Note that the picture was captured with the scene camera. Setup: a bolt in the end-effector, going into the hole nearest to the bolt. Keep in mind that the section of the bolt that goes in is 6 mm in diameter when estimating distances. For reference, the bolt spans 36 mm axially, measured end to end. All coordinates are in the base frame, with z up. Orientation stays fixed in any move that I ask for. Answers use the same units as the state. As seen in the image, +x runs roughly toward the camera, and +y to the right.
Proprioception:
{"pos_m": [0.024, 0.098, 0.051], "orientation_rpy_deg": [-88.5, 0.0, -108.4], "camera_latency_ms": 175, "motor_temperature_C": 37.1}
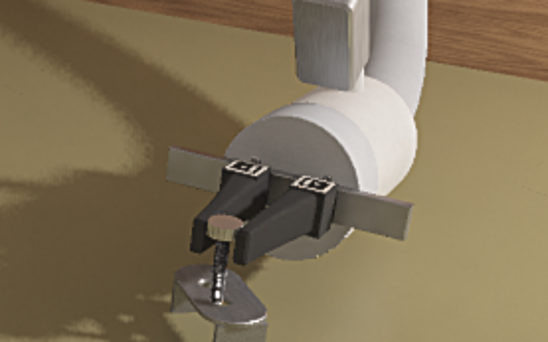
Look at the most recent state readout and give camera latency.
175 ms
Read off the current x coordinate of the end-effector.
0.024 m
